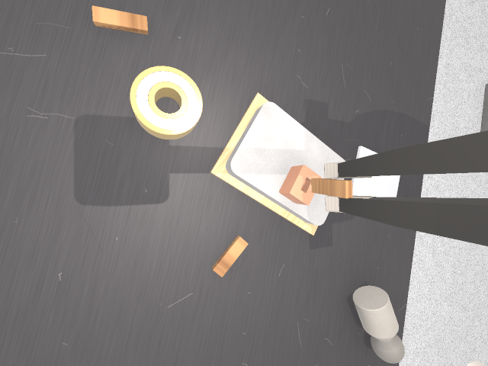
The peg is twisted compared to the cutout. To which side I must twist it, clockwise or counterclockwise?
Clockwise
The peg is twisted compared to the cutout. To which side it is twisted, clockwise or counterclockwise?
Counterclockwise
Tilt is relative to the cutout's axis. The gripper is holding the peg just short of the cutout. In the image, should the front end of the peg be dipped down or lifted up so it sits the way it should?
down
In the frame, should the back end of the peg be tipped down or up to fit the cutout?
up
